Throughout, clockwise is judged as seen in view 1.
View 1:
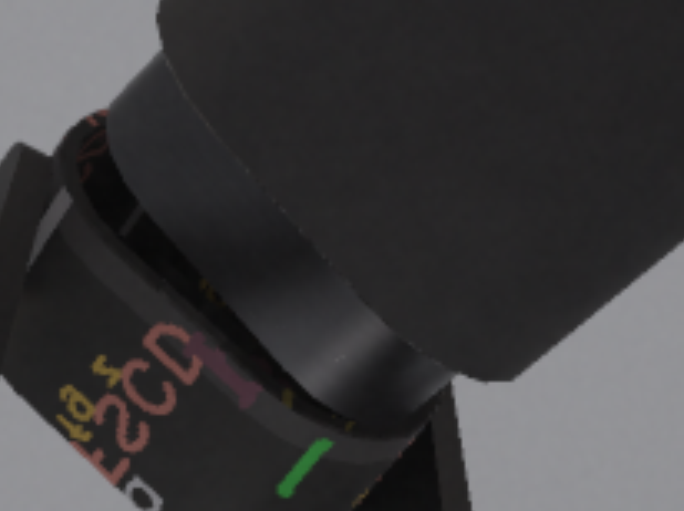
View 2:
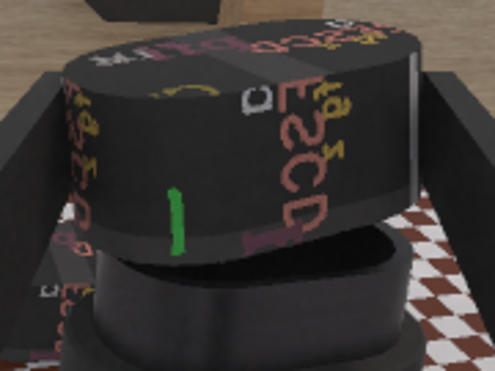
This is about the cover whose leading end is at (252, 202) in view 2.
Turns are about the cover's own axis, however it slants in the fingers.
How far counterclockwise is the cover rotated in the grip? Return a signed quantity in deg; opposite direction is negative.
-28.8
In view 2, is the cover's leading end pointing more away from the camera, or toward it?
Away
